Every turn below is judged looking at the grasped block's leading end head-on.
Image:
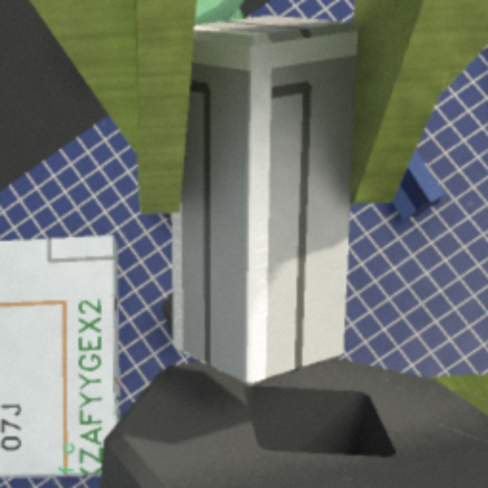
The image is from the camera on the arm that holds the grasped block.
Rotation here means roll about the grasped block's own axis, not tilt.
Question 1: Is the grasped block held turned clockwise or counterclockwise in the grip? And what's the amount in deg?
Clockwise, 31.6 deg
